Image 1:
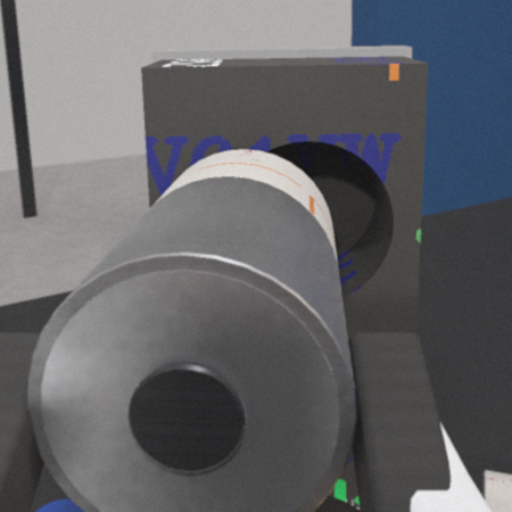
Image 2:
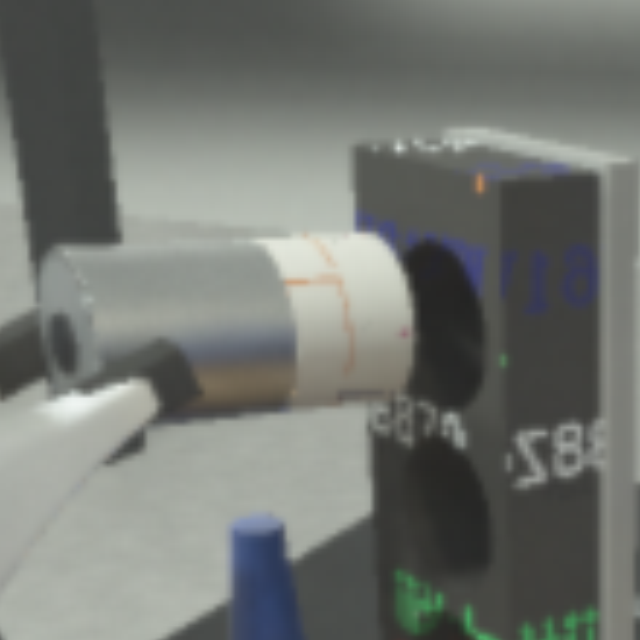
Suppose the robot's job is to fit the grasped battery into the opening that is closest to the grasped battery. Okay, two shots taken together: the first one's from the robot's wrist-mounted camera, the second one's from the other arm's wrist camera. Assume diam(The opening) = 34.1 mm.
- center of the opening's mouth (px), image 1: (307, 226)
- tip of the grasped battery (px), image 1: (244, 236)
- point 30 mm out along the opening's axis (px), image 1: (318, 284)
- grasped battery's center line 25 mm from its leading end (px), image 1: (229, 283)
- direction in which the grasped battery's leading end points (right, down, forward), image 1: [0.06, -0.21, 0.98]
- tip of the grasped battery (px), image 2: (376, 318)
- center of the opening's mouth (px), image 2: (439, 327)
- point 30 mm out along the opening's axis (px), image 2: (302, 346)
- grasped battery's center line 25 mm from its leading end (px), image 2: (258, 327)
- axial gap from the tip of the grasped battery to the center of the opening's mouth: 7 mm
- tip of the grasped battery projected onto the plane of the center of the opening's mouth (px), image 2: (407, 313)
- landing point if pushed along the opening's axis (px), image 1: (245, 224)
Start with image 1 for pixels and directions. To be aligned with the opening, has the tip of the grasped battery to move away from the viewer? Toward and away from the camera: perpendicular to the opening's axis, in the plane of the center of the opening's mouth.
yes
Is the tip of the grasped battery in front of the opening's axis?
yes
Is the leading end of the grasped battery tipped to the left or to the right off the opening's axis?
right
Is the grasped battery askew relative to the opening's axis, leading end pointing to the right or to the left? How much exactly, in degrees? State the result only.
3° right
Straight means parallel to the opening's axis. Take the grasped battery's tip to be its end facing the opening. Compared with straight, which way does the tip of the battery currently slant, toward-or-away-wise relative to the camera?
Away from the camera
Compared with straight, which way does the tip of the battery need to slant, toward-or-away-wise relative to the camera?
Toward the camera
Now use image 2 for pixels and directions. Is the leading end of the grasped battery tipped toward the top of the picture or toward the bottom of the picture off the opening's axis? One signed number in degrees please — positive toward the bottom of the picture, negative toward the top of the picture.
3
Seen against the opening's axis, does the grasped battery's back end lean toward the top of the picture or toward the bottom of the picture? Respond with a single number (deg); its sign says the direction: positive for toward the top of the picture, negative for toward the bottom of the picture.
3
